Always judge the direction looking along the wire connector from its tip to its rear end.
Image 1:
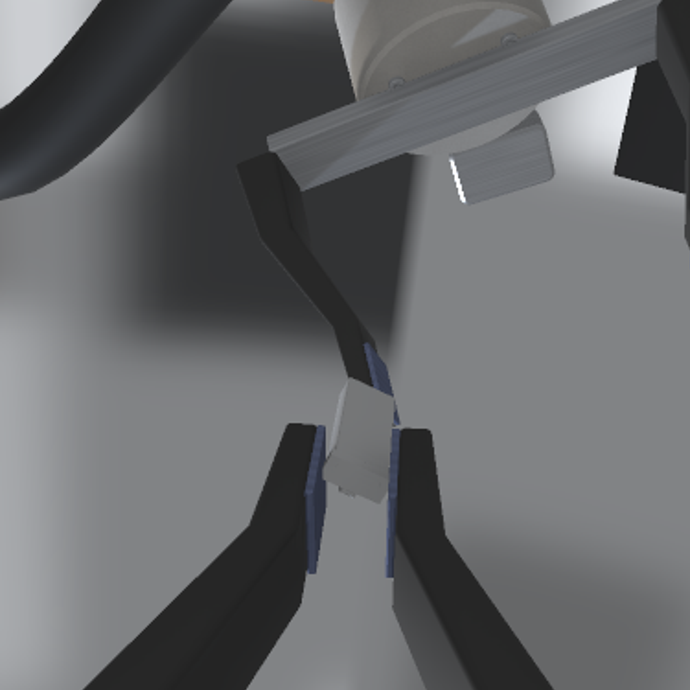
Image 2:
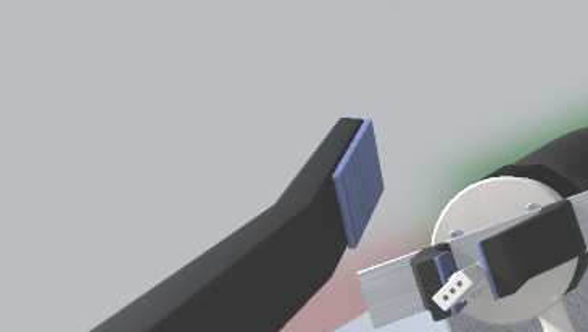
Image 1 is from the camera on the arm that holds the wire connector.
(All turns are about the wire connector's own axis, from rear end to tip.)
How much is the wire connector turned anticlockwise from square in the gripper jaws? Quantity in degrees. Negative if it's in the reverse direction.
26
